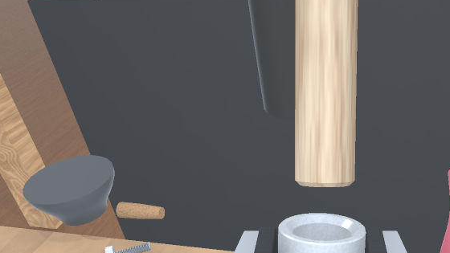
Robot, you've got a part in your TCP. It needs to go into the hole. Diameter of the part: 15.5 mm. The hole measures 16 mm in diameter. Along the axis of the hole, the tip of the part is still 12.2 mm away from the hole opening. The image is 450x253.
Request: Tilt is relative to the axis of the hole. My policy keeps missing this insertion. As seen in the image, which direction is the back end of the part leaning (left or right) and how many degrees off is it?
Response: Left, 2 degrees
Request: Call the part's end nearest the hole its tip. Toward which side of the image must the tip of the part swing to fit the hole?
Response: Left
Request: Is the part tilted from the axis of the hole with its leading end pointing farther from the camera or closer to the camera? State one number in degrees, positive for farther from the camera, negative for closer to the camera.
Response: -10
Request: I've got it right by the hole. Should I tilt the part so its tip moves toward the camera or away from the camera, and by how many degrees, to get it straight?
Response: Tip away from the camera, 10°
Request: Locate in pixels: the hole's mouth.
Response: (322, 226)
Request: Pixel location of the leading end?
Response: (324, 184)
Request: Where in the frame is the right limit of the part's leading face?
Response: (350, 184)
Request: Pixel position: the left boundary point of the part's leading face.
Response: (299, 184)
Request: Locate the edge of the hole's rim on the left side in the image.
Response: (292, 225)
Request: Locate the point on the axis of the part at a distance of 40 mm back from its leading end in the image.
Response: (326, 25)
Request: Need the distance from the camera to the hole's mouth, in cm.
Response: 13.6 cm
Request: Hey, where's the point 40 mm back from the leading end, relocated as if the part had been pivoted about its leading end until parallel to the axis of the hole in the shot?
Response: (332, 22)
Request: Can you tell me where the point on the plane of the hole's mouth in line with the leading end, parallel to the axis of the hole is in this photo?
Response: (322, 228)
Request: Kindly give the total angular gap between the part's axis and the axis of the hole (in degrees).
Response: 10°
